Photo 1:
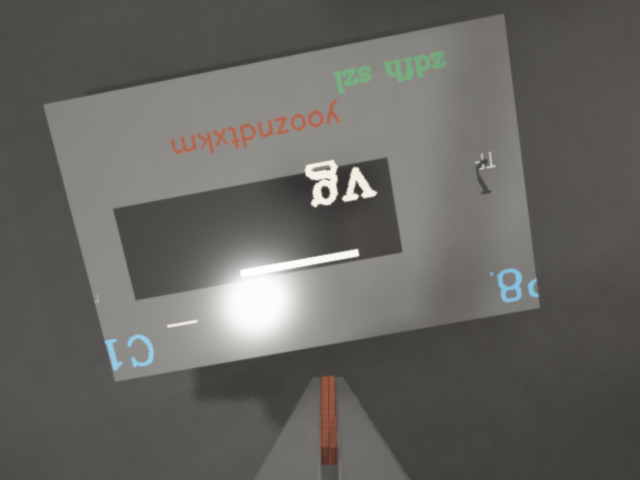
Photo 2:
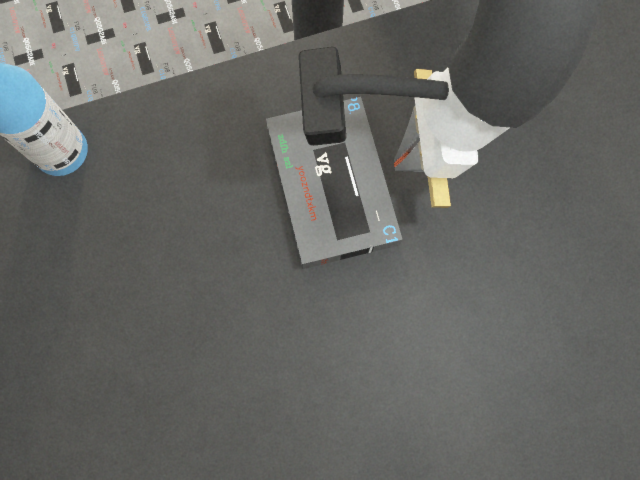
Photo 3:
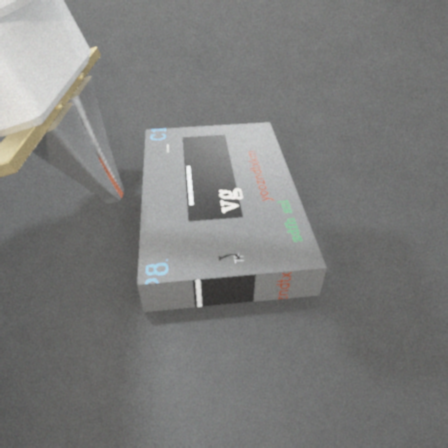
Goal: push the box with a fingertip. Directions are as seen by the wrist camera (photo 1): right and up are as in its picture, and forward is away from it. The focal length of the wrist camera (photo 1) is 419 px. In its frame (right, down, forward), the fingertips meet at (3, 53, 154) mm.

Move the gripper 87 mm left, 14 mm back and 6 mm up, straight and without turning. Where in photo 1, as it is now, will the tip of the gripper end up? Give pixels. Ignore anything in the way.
(67, 380)

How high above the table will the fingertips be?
32 mm

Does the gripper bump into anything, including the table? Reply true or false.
false

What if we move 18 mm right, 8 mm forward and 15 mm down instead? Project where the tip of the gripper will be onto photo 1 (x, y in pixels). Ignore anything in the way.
(375, 417)

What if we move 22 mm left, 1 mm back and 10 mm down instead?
(268, 412)
